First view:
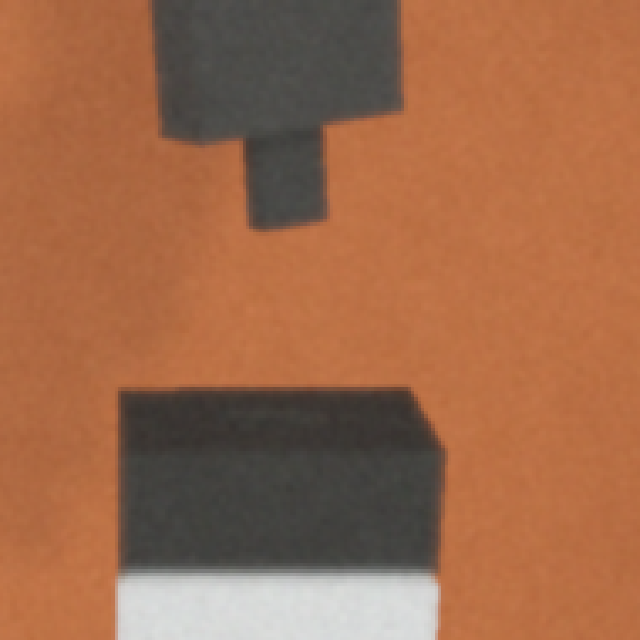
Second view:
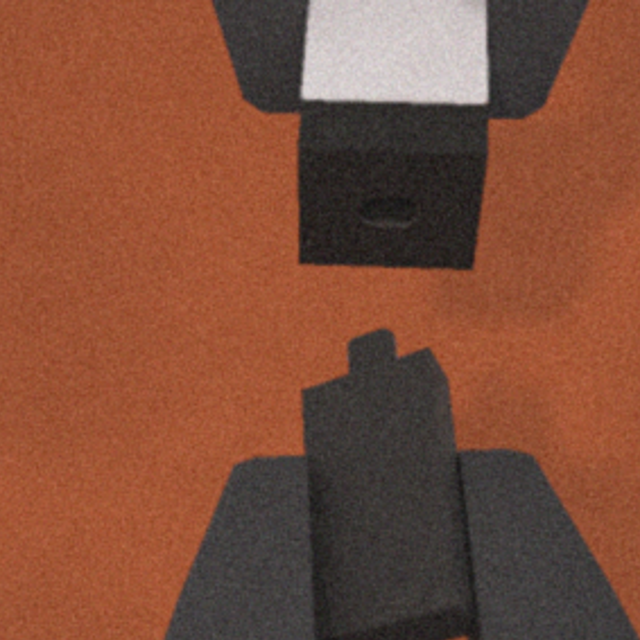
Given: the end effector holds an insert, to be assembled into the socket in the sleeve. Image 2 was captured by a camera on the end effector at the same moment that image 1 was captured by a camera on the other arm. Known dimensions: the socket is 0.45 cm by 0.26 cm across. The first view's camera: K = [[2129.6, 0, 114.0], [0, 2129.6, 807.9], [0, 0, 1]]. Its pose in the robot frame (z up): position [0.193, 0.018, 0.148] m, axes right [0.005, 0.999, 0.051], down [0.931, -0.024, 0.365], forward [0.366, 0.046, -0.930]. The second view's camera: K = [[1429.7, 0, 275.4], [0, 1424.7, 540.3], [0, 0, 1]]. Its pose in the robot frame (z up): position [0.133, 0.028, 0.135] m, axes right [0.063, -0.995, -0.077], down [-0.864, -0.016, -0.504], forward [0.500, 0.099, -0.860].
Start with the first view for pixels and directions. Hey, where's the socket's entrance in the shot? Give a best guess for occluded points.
(272, 418)
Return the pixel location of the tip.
(288, 223)
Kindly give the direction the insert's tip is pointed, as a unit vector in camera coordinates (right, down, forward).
[0.09, 0.90, 0.43]
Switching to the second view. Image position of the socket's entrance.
(389, 212)
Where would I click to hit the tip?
(371, 340)
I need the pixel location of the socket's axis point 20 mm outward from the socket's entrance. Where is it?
(382, 413)
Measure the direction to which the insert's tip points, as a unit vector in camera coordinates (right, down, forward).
[-0.02, -0.82, 0.57]
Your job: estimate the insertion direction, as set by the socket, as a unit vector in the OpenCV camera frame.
[0.07, -0.84, 0.54]
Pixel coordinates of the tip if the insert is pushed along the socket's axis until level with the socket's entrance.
(374, 268)
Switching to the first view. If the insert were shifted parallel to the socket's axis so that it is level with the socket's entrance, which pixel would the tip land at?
(283, 387)
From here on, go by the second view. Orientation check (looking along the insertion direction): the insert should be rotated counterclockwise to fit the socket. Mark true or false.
False
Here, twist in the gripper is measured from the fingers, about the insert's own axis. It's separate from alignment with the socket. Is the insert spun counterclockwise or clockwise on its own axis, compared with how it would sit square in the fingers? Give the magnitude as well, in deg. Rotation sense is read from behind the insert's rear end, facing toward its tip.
counterclockwise, 25°
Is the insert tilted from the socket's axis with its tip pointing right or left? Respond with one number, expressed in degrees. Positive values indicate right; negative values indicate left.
-5
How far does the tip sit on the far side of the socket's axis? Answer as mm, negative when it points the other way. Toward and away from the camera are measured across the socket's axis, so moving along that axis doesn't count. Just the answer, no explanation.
6
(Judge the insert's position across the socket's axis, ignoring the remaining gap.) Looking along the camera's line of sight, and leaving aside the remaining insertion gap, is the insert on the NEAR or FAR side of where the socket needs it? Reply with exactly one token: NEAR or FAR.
FAR
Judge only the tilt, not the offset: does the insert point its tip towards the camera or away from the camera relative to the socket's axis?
away
